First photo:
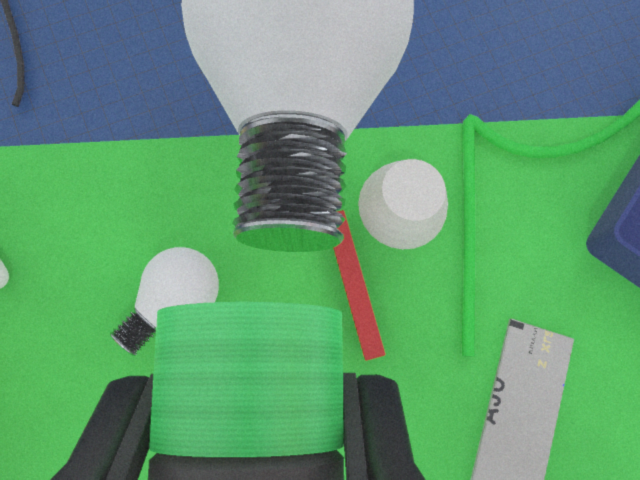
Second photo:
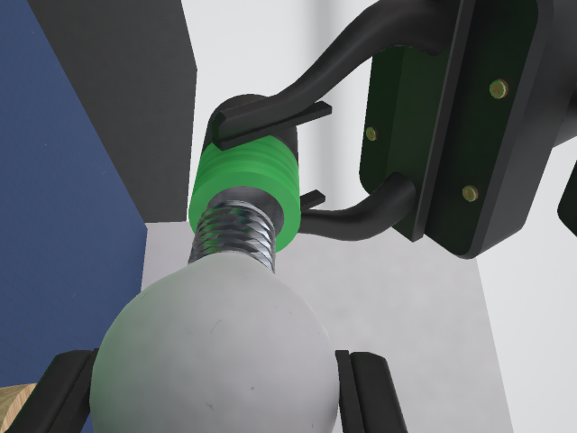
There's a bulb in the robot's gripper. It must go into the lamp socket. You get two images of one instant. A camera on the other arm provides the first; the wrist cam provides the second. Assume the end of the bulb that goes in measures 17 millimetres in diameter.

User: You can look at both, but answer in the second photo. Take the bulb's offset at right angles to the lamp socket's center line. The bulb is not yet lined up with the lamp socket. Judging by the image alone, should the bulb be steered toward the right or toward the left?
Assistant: Toward the right

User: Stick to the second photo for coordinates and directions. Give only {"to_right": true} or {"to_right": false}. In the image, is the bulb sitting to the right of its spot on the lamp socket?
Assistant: {"to_right": false}

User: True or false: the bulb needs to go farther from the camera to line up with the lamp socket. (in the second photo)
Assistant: True

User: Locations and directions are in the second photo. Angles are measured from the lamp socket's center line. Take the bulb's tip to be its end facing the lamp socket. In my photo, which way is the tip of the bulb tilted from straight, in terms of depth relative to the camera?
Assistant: Away from the camera

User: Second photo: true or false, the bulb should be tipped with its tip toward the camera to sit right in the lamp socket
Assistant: true
